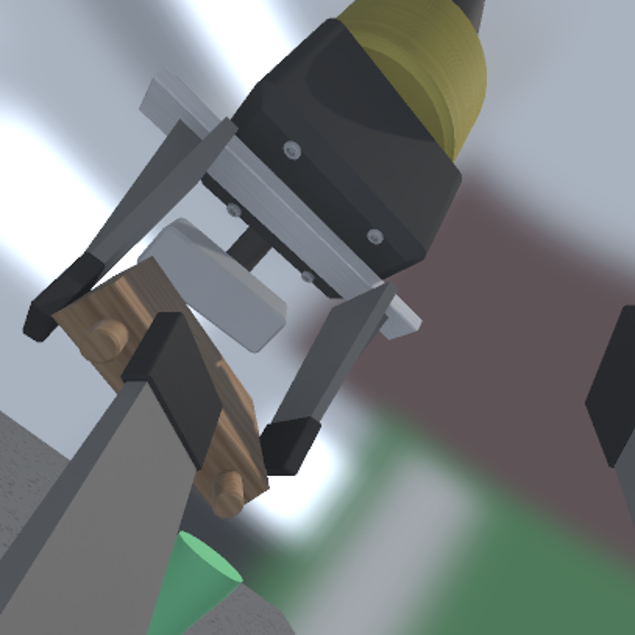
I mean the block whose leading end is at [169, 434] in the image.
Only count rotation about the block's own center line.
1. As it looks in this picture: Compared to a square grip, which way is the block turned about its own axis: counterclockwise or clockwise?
clockwise

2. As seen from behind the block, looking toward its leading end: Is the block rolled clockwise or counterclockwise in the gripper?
counterclockwise
